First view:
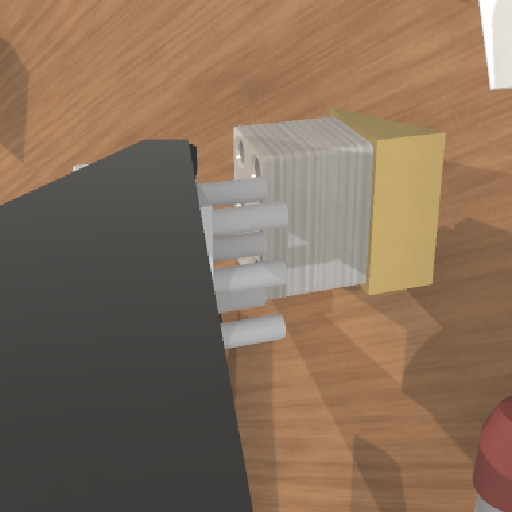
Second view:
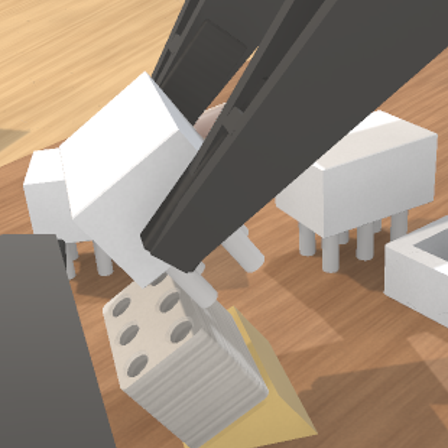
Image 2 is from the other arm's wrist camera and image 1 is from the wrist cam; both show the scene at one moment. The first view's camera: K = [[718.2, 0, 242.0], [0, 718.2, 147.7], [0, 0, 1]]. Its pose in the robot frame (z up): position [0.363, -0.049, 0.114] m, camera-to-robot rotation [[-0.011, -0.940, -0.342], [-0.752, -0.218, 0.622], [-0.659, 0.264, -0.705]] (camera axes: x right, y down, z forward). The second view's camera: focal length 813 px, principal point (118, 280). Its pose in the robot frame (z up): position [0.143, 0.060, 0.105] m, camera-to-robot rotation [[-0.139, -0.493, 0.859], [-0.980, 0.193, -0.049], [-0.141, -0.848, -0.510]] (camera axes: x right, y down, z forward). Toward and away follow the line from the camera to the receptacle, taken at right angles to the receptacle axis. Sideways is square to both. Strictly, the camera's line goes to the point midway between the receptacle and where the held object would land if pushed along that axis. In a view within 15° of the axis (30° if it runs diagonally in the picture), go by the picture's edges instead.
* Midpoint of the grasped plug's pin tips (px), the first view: (272, 256)
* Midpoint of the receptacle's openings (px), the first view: (247, 211)
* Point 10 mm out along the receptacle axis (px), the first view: (204, 217)
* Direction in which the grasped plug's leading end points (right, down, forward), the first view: [0.96, -0.10, 0.27]
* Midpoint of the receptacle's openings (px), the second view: (147, 317)
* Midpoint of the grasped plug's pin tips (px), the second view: (217, 254)
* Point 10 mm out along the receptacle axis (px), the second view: (118, 290)
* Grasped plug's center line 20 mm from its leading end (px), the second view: (160, 192)
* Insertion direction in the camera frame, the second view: [0.65, 0.61, 0.46]
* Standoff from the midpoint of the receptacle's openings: 1.3 mm
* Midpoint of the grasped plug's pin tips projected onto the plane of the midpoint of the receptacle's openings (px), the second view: (221, 257)
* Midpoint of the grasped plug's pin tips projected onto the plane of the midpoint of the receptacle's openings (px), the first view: (278, 255)
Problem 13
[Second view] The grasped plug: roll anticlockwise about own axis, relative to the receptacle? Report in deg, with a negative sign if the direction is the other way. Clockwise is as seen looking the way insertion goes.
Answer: -1
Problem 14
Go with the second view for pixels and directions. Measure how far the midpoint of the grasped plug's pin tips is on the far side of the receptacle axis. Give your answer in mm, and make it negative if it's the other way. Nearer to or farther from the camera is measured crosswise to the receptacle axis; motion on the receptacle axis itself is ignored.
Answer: -4.4
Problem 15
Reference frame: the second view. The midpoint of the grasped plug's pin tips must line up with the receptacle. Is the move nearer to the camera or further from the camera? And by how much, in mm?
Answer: 4.4 mm further
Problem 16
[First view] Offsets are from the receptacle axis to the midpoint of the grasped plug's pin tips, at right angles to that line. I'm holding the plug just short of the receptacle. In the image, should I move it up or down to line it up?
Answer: up
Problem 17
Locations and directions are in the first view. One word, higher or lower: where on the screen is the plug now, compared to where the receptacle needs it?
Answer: lower
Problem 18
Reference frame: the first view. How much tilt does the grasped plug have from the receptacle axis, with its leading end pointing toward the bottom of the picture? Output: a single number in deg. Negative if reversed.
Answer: 0
